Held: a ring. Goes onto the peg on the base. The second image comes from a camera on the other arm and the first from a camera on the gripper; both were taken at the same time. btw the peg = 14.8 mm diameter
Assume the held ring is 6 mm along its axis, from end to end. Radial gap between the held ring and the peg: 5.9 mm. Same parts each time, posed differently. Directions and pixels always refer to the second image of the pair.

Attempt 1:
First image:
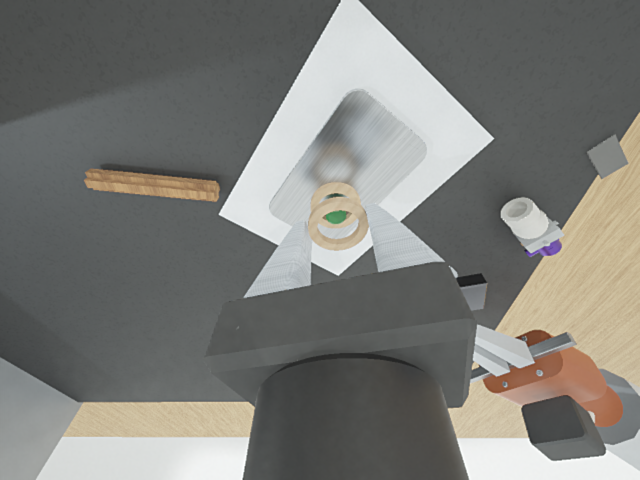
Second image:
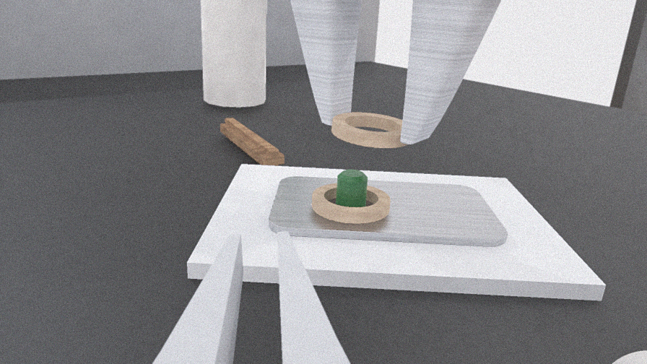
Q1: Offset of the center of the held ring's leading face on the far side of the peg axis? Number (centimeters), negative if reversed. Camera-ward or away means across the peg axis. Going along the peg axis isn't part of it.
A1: +0.58
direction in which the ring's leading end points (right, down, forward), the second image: [-0.10, 0.92, 0.38]

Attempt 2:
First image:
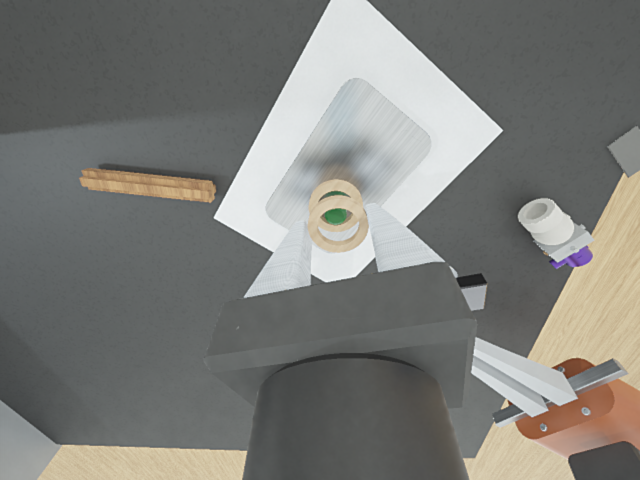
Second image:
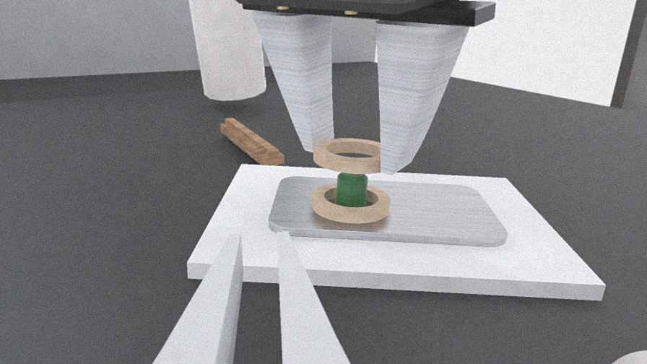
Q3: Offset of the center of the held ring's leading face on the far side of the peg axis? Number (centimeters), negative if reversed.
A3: -0.21
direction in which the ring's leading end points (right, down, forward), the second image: [-0.05, 0.94, 0.34]

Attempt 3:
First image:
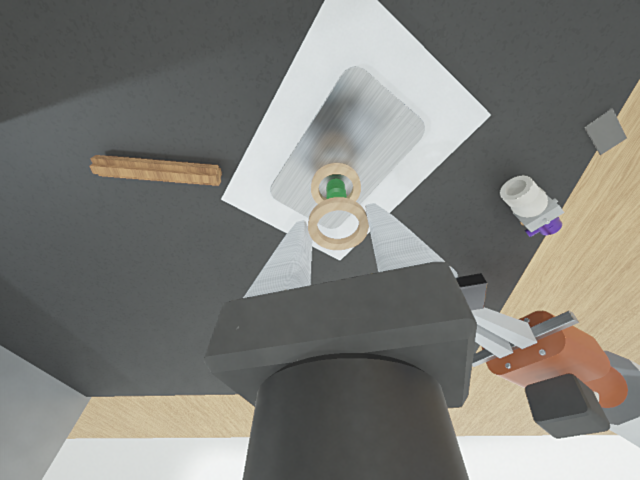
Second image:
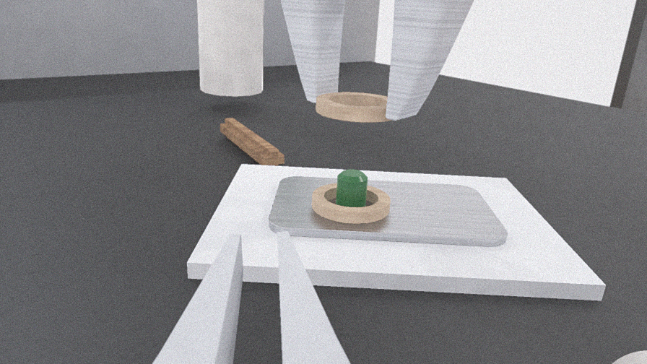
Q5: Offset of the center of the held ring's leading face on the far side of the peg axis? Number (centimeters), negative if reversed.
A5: 0.00
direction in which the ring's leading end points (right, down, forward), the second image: [-0.05, 0.94, 0.35]

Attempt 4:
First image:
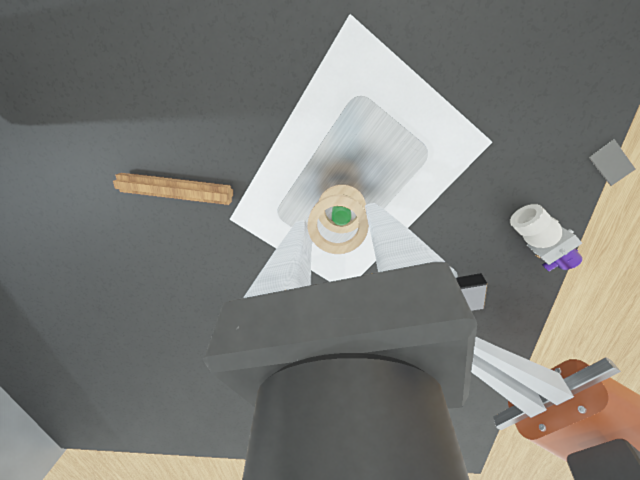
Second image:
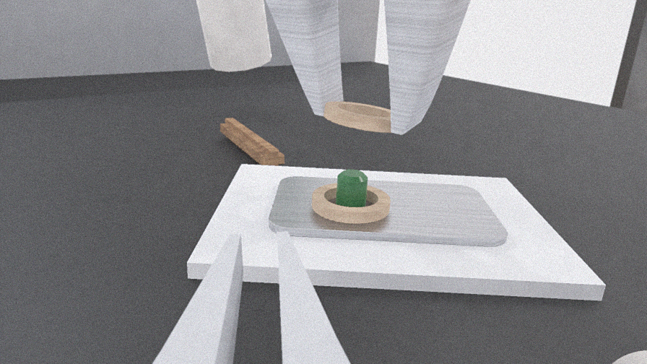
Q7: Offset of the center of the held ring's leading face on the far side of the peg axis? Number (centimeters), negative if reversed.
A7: +0.53
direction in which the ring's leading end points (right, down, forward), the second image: [-0.15, 0.94, 0.31]

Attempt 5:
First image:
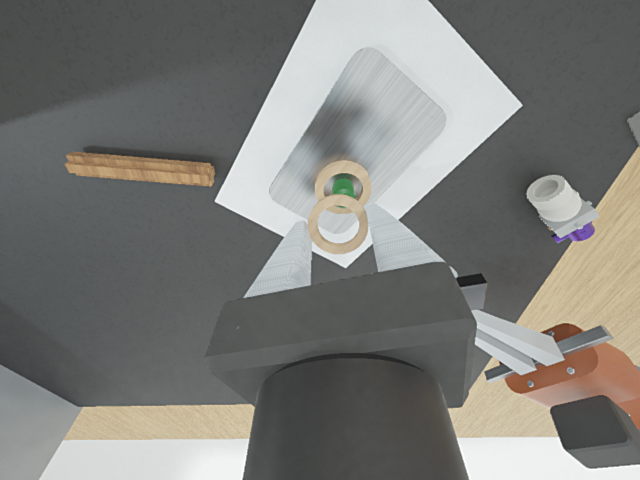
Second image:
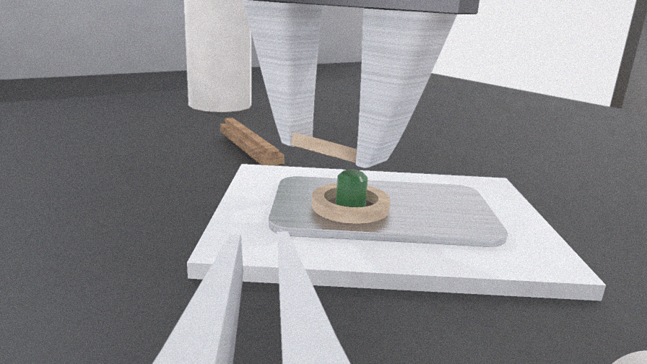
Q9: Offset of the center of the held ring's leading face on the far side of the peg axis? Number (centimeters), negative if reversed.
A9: -0.38
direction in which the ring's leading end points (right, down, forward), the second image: [-0.26, 0.96, 0.06]

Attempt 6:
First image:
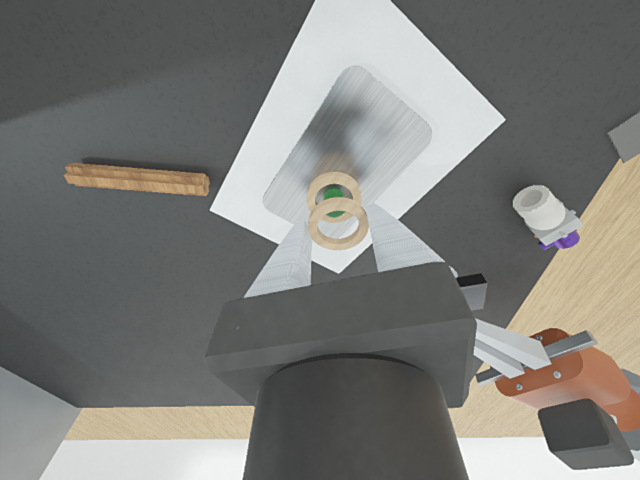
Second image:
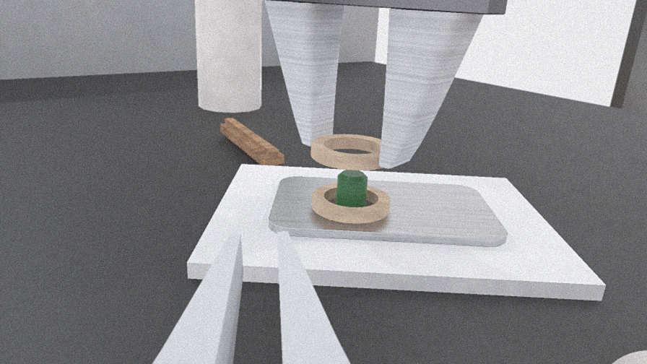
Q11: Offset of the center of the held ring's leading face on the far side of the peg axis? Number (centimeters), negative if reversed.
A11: -0.35
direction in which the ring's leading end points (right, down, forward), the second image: [-0.05, 0.93, 0.35]
